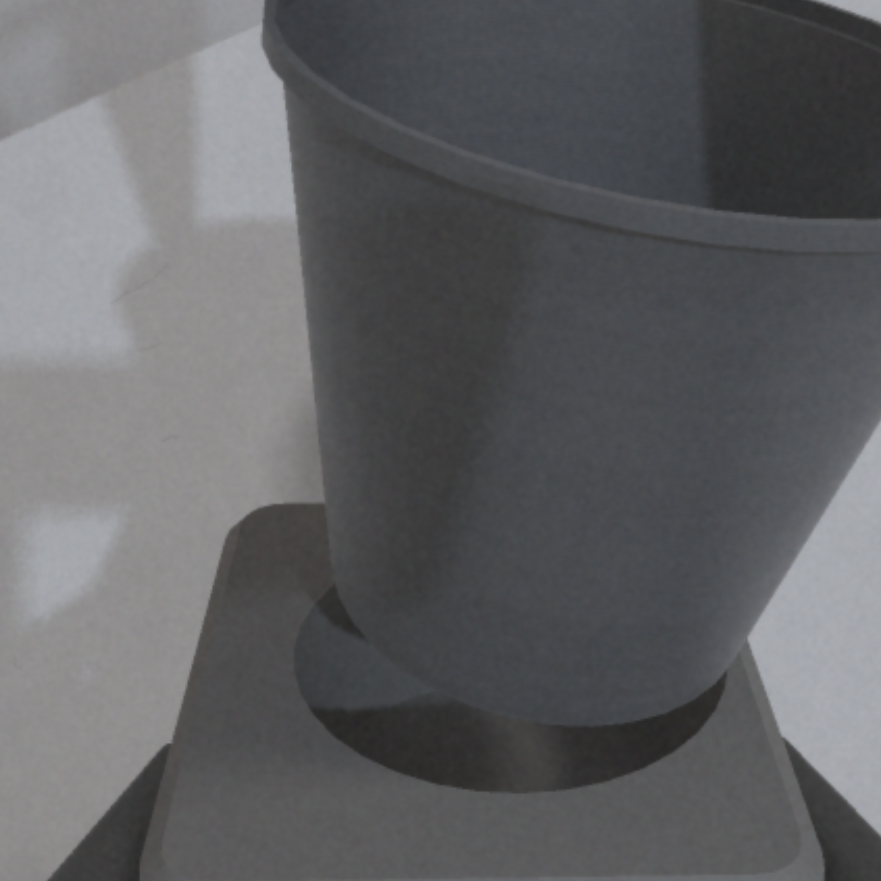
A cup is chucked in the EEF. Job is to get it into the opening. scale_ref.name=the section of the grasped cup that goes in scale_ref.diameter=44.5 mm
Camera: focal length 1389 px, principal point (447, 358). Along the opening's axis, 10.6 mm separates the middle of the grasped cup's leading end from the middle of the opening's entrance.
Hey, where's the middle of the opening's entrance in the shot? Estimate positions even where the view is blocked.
(509, 645)

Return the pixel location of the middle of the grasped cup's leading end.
(538, 572)

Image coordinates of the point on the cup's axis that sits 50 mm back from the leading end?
(635, 137)

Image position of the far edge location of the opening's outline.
(512, 533)

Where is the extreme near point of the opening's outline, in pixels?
(504, 792)

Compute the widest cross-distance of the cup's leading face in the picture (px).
419 px

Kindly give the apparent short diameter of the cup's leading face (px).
260 px

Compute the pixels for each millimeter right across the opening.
9.0

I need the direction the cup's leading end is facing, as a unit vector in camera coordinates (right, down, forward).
[-0.14, 0.85, 0.50]

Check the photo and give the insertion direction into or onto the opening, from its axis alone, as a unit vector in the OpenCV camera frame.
[0.01, 0.92, 0.40]

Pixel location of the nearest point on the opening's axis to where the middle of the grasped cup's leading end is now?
(510, 563)

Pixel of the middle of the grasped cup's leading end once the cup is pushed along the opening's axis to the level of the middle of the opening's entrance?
(536, 654)

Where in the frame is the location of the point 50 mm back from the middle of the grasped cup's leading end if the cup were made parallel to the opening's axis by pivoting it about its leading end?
(547, 112)

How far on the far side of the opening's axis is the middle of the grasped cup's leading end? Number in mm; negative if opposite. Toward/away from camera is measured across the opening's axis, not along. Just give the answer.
-1.6

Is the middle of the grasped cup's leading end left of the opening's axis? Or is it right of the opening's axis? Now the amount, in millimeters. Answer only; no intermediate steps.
Right, 3.0 mm

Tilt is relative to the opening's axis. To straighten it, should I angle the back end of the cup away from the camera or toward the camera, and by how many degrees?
Away from the camera, 6 degrees

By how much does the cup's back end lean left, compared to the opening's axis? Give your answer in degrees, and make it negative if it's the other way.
-9

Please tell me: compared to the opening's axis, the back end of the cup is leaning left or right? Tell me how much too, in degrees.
Right, 9 degrees
